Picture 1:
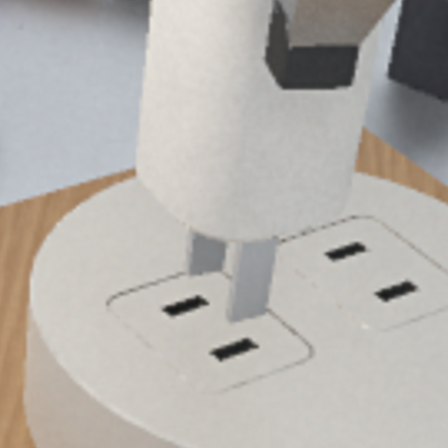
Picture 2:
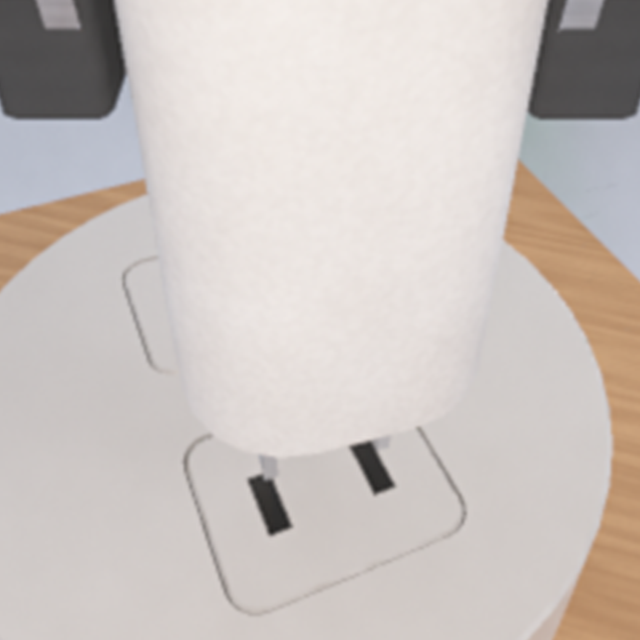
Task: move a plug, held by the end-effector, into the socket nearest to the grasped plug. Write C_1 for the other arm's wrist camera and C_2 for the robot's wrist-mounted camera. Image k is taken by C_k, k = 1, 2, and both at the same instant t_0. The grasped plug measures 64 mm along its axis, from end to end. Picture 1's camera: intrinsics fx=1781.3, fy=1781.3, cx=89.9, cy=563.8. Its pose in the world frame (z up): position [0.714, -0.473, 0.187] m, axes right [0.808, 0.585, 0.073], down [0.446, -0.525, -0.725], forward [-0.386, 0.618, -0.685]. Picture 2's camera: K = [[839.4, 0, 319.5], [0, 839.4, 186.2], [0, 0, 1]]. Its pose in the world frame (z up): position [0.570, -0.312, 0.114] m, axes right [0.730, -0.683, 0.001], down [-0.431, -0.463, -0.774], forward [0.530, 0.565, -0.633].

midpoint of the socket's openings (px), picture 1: (209, 327)
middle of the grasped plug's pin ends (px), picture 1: (223, 295)
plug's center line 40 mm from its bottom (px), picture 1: (260, 52)
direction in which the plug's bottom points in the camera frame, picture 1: [-0.07, 0.73, 0.68]
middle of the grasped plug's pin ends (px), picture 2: (320, 441)
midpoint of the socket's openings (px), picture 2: (321, 482)
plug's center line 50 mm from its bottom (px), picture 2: (320, 51)
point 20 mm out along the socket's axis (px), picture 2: (321, 372)
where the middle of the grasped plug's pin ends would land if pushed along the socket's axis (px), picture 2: (320, 470)
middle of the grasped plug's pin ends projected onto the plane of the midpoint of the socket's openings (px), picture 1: (219, 326)
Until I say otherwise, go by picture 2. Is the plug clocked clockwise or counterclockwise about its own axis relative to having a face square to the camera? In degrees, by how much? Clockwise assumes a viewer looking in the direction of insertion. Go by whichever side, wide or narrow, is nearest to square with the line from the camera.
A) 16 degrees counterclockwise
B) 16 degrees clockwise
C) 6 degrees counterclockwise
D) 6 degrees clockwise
A
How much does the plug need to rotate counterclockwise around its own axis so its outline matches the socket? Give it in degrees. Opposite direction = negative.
7
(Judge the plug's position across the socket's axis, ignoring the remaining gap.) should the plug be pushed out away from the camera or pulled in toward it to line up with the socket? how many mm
pulled in toward the camera, 1.6 mm
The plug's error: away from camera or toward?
Away from the camera.
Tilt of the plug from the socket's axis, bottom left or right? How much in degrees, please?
0 degrees
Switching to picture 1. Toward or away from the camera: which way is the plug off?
Away from the camera
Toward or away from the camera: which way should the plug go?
Toward the camera
